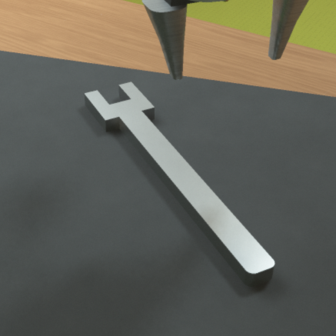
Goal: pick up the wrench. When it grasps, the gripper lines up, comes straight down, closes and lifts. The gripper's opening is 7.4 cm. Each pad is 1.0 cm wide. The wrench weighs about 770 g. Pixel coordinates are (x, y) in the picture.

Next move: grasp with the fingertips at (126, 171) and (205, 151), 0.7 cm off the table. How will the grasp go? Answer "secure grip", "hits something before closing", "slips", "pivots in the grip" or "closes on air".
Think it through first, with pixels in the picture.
Way in: clear.
The fingers overlap it by 0.6 cm from their tips.
Width at the pads: 2.3 cm
Once gripped, the pads press on it about 5° from head-on.
Weight: about 770 g
Center of mass: (165, 161), 0.1 cm horizontally from the middle of where it's gripped
The pads can hold that.
Answer: secure grip
